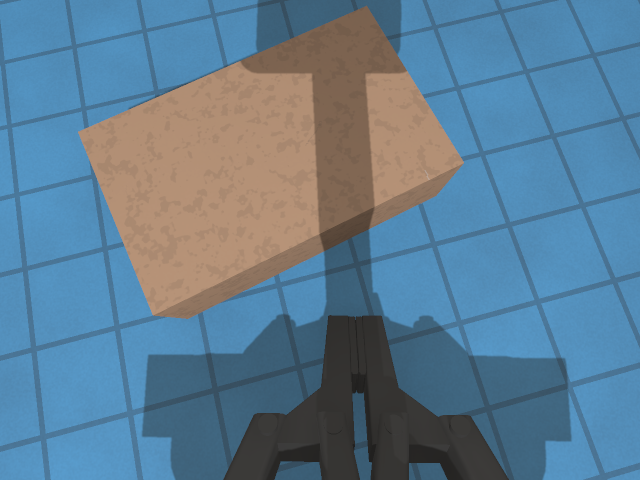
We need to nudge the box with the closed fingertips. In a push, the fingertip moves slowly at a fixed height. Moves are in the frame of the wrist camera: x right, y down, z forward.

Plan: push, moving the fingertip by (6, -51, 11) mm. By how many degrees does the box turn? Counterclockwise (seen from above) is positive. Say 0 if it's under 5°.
25

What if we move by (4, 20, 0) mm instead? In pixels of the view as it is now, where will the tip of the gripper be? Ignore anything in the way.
(366, 392)

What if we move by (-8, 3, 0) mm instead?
(328, 336)
